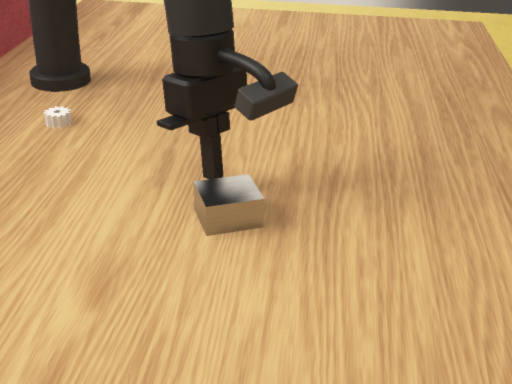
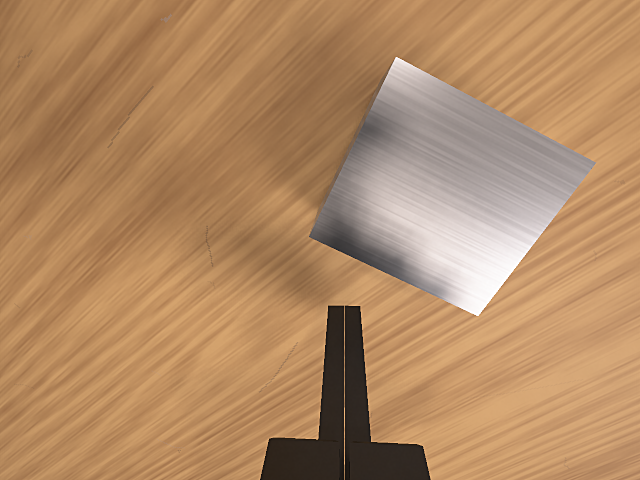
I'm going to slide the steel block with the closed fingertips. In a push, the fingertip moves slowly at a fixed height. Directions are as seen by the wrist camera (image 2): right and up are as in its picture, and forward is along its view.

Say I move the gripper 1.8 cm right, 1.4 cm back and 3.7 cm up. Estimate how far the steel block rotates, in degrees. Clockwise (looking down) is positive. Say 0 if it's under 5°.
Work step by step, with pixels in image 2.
The push goes from (344, 325) to (396, 235).
In image 2, it goes mostly up.
The center of mass is at (426, 192).
The push's line passes through the center of mass.
Pushing up, through the center of mass, slides it with almost no turn.
Answer: 0

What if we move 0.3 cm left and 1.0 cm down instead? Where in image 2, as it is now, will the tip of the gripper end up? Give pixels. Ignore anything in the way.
(337, 348)

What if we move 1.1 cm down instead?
(344, 353)

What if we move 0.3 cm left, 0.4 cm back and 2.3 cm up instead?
(338, 269)
